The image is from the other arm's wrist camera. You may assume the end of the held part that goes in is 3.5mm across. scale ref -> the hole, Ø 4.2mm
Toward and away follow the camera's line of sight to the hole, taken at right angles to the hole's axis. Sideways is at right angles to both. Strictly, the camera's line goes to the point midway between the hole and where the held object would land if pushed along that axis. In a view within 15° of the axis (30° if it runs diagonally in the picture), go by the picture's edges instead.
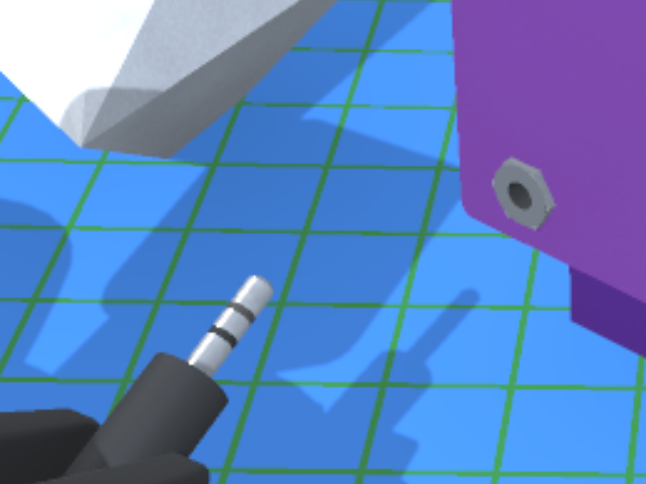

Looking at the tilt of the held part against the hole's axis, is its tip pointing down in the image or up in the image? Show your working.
Tip at [263, 282]
20 mm back along its center line: [159, 422]
If it were straight, that would be at [125, 369]
The difference has a component of 63.0 px down in the image
At about 8.93 px/mm, that's 63.0 / 8.93 = 7.1 mm
Its back end leans asin(7.1 / 20) = 21° that way, so its tip points up in the image
Answer: Up
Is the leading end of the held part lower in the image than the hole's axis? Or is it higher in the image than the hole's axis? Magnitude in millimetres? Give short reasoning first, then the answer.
Tip at [263, 282], hole at [520, 195]
Gap along the axis ≈ 42.9 mm
Pushed straight in, it lands at [514, 124]
Its miss has a component of 63.1 px up in the image
Scale that way ≈ 7.52 px/mm
Offset = 63.1 / 7.52 = 8.4 mm
Answer: Higher, 8.4 mm
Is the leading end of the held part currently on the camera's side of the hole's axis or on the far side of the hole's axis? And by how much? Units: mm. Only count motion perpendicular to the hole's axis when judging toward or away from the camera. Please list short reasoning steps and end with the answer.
Tip at [263, 282], hole at [520, 195]
Gap along the axis ≈ 42.9 mm
Pushed straight in, it lands at [514, 124]
Its miss has a component of 34.5 px towards the camera
Scale that way ≈ 4.59 px/mm
Offset = 34.5 / 4.59 = 7.5 mm
Answer: Camera's side, 7.5 mm
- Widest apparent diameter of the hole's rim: 31 px
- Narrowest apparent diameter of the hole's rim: 19 px
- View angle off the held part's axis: 71°
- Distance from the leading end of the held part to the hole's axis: 11.3 mm
